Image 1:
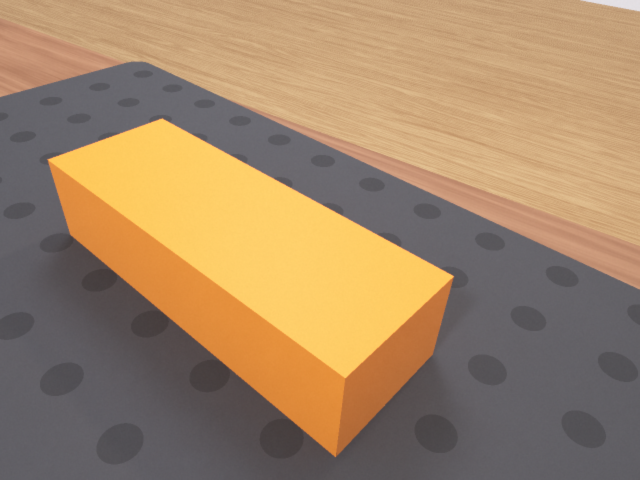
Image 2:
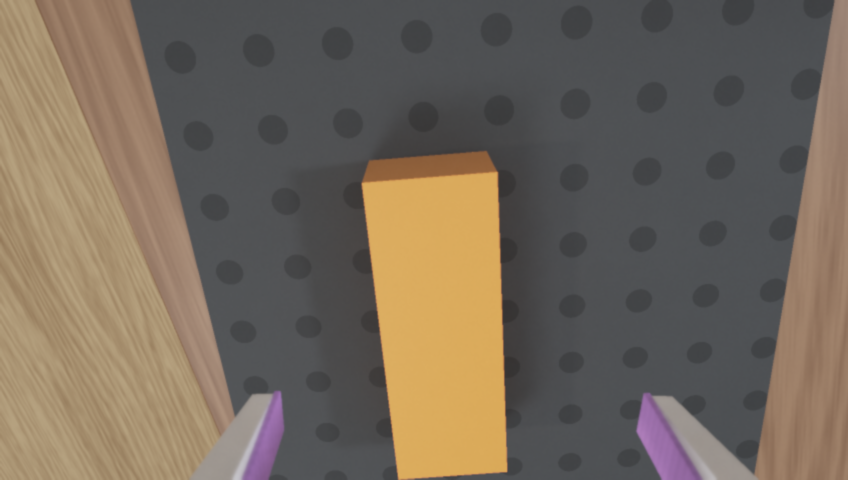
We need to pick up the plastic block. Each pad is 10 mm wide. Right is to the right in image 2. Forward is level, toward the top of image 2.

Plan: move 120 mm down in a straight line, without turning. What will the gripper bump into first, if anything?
Nothing
